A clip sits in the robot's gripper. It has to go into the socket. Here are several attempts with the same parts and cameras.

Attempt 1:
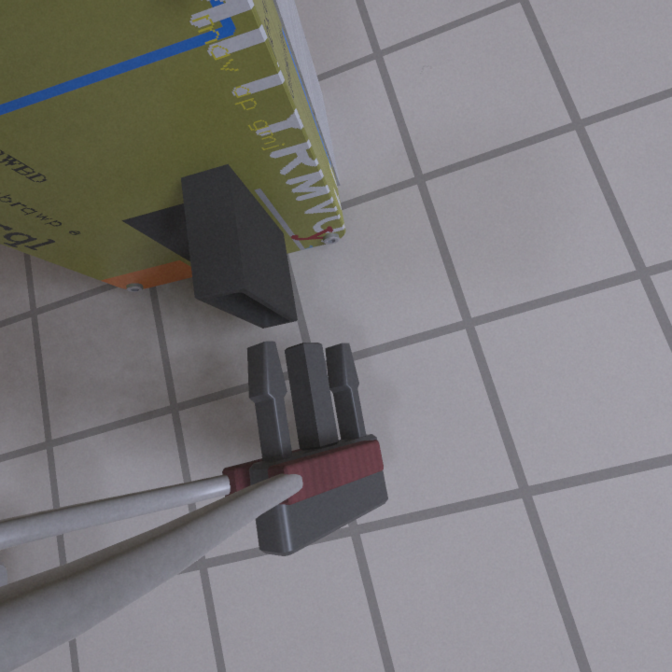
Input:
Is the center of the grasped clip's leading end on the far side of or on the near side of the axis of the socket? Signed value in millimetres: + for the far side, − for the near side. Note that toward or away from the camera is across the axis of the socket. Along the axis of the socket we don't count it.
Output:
+0.4
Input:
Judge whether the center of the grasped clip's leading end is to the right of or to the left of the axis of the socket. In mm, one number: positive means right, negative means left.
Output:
+10.7
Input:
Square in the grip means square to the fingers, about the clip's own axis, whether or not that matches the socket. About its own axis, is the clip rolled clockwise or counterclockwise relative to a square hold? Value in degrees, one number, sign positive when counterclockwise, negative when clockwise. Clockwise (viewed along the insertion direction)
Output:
-6.0
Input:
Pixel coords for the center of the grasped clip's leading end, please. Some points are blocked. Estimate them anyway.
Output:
[303, 345]
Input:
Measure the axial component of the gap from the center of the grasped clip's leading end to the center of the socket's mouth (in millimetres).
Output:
10.3

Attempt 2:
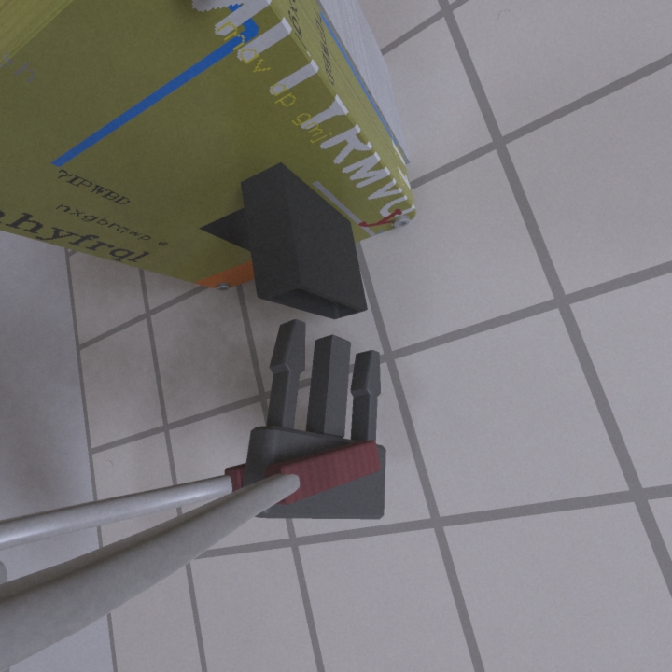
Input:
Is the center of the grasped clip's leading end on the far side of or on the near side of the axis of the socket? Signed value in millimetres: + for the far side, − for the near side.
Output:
+5.7
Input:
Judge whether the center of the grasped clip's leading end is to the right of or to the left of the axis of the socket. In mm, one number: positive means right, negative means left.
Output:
+1.6
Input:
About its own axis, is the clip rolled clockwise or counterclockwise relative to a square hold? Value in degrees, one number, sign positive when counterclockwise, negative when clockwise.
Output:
-0.4
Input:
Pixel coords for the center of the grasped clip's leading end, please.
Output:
[333, 339]
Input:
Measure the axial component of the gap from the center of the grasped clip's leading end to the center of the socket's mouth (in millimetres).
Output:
8.5
